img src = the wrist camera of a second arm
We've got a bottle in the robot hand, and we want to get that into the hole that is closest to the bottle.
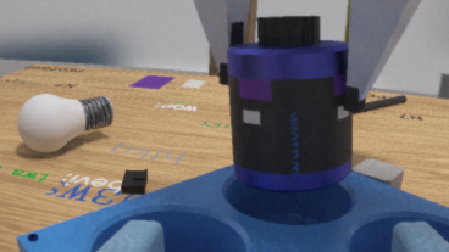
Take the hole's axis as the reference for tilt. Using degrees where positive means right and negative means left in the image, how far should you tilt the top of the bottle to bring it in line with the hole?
6°
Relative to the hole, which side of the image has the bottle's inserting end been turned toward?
Right
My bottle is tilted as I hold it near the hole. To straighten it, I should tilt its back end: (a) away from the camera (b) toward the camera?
b
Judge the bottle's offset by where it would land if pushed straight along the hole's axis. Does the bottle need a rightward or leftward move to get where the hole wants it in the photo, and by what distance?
Leftward, 0.9 mm
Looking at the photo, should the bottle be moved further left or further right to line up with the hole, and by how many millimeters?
Further left, 0.9 mm
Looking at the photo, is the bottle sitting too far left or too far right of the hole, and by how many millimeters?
Too far right, 0.9 mm
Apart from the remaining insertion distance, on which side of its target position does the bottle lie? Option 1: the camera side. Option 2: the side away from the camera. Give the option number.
1
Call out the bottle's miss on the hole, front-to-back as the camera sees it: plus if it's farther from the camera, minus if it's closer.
-2.7 mm
